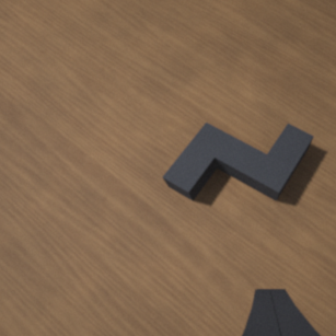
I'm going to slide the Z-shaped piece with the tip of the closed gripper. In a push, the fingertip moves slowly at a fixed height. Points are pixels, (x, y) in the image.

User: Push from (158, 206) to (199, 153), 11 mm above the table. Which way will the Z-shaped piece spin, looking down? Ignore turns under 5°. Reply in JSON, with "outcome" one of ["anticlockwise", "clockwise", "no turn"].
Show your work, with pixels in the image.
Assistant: In the image, it goes mostly up.
The center of mass is at (241, 161).
The push's line passes left of the center of mass.
Pushing up, left of the center of mass, turns it clockwise.
Answer: {"outcome": "clockwise"}
